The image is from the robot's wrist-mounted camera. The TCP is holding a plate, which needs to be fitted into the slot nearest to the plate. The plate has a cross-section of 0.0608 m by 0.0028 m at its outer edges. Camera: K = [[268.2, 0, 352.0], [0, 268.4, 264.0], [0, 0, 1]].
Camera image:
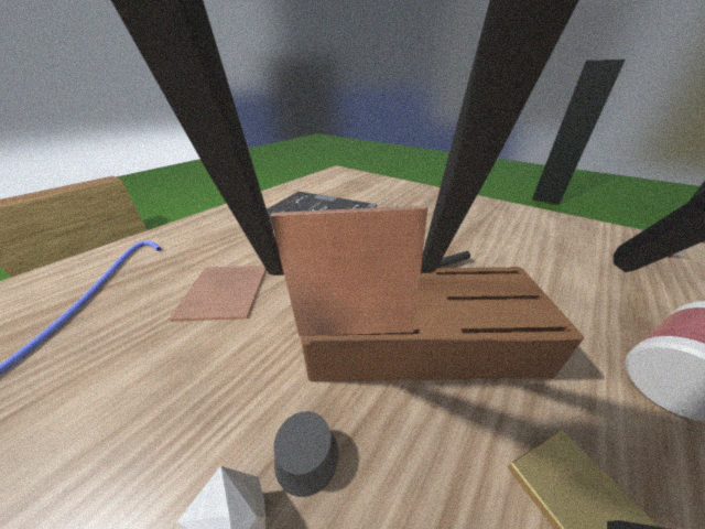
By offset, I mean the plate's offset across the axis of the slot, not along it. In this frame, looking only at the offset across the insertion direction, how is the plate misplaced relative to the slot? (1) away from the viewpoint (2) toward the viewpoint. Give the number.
2
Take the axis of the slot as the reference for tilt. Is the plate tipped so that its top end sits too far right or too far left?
left
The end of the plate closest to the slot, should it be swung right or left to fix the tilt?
It should be swung left.
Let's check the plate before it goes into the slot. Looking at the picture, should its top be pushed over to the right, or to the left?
Right
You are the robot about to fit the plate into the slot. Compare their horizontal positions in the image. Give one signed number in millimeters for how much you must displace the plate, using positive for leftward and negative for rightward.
-6 mm
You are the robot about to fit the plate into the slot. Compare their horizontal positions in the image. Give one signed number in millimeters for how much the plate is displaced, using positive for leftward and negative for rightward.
+6 mm
